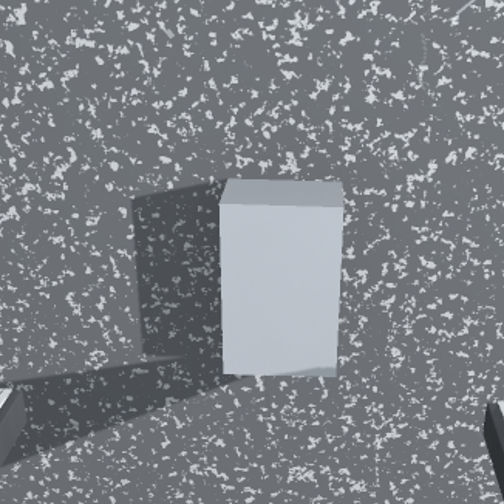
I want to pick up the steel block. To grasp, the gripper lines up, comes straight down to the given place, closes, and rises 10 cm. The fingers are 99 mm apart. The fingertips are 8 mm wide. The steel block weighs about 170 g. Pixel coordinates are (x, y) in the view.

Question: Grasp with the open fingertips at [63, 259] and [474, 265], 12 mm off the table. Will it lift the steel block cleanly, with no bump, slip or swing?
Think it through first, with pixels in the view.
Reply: Way in: clear.
The fingers overlap it by 4 mm from their tips.
Width at the pads: 27 mm
Once gripped, the pads press on it head-on.
Weight: about 170 g
Center of mass: [282, 278], 7 mm horizontally from the middle of where it's gripped
The pads can hold that.
Answer: Yes.
